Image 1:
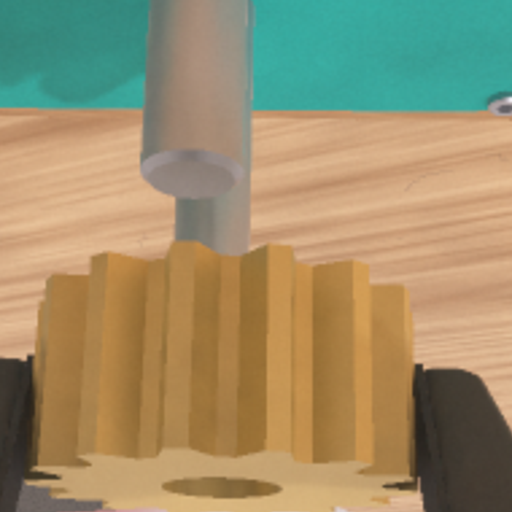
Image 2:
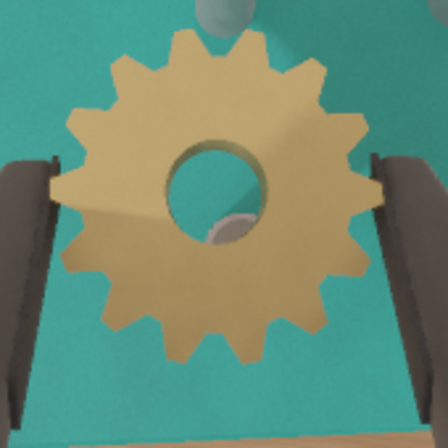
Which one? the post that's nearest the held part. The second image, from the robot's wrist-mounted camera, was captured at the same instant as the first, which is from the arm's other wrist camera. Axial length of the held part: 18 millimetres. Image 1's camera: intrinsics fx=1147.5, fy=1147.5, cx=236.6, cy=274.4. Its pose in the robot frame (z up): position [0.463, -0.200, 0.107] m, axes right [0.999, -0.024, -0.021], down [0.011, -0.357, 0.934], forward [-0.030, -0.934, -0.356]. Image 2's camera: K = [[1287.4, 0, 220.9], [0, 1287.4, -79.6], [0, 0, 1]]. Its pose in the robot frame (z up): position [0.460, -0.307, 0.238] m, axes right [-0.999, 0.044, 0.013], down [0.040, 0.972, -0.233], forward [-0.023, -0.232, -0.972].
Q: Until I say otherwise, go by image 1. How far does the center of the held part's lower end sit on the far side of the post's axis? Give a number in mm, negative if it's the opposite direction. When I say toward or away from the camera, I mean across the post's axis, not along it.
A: 7.0
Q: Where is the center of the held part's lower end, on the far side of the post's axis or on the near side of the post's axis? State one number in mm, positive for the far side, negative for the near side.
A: 7.0
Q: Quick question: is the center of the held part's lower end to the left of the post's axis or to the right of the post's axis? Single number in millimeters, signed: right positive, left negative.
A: 4.0
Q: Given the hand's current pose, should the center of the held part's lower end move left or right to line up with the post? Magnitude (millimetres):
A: 4.0 mm left
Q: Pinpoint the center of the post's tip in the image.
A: (191, 180)
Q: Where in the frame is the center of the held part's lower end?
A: (226, 309)
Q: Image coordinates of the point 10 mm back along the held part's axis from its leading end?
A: (223, 404)
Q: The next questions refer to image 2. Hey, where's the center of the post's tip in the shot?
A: (242, 252)
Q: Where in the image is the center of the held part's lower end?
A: (215, 197)
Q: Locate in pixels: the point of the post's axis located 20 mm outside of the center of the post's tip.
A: (247, 255)
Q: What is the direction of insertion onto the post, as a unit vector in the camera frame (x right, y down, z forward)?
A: [-0.01, 0.23, 0.97]
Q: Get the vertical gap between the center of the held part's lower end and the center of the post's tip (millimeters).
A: 11.2
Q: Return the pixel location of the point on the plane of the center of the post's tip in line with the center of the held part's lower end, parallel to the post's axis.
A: (214, 199)
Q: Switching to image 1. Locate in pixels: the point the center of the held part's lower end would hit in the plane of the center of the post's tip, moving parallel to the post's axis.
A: (229, 210)
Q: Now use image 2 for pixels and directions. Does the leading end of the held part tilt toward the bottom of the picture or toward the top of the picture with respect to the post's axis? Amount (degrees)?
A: 1 deg down
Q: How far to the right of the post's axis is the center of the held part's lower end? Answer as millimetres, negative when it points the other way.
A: -3.9
